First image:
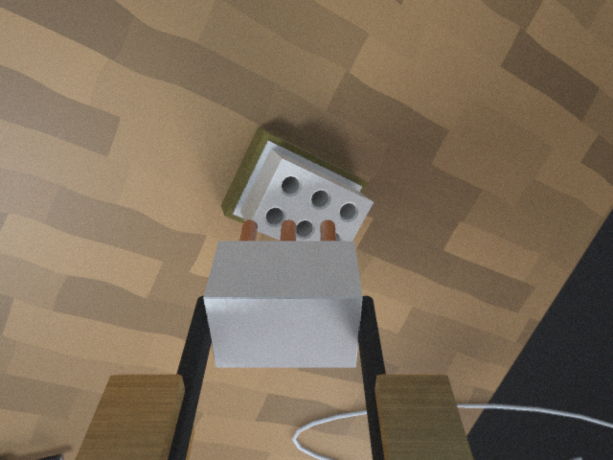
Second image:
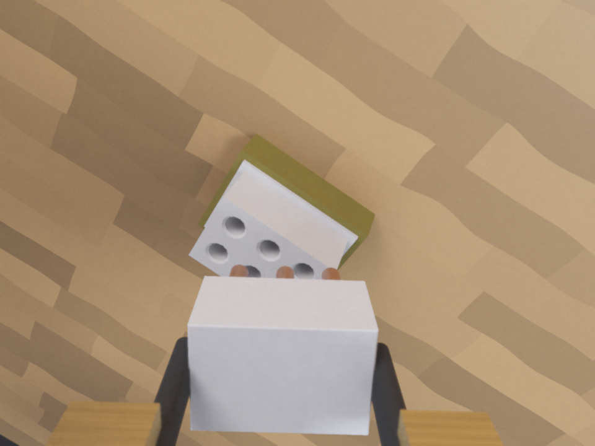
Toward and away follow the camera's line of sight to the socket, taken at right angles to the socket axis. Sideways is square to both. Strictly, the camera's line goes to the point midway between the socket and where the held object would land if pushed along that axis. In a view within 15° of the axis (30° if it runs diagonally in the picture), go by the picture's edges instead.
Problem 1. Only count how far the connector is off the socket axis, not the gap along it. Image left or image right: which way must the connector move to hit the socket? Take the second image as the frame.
Image left
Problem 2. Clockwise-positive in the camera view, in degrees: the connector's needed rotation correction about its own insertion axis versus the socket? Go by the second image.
30°
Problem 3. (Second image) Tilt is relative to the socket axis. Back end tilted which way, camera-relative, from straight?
Toward the camera.
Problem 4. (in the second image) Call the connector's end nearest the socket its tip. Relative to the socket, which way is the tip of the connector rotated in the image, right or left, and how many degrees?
Left, 10 degrees
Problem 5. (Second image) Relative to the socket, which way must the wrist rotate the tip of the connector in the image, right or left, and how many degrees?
Right, 10 degrees
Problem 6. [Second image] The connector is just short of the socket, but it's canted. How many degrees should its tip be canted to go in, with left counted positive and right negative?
-10°
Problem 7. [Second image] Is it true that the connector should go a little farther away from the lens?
Yes
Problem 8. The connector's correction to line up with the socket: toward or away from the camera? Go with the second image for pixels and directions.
Away
